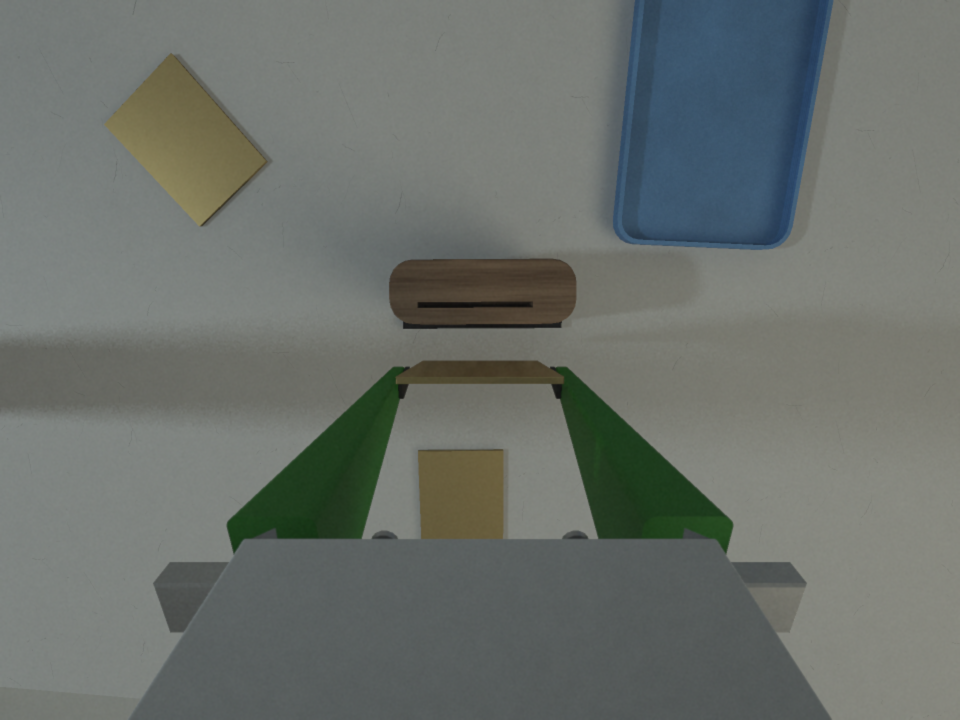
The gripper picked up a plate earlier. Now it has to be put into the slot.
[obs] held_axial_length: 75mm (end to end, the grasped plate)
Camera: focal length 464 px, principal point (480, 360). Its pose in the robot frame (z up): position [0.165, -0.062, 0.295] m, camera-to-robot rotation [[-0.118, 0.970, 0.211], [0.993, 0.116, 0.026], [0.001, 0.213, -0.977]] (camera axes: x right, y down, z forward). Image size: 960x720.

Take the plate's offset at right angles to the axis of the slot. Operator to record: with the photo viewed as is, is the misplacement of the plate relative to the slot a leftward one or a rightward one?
Rightward
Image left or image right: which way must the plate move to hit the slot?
Image left
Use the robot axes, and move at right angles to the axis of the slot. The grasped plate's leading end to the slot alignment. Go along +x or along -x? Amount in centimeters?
-x, 2.9 cm
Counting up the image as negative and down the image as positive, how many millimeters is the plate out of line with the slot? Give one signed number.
+29 mm
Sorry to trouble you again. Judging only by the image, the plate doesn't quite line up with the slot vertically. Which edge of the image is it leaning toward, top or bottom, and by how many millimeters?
Bottom, 29 mm
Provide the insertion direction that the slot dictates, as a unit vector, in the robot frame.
[0.14, 0.02, -0.99]
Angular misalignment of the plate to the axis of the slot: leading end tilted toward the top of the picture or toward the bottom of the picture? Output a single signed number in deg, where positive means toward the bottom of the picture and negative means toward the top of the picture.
0.0
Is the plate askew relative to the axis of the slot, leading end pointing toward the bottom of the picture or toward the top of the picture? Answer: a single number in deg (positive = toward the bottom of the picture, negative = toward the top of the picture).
0.0
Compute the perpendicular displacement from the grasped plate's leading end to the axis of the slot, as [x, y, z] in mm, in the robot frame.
[-28.5, -5.9, -4.1]
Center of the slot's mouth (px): (475, 304)
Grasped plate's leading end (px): (480, 363)
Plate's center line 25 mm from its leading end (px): (480, 367)
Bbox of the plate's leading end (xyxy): [422, 360, 537, 365]
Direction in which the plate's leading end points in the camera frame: [0.00, -0.07, 1.00]
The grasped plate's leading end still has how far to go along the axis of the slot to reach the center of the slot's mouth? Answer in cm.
Can't tell exactly when looking along the axis: probably 0 to 1 cm. A look from the side would help.
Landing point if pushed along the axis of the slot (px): (480, 362)
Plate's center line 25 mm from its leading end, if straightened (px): (480, 367)
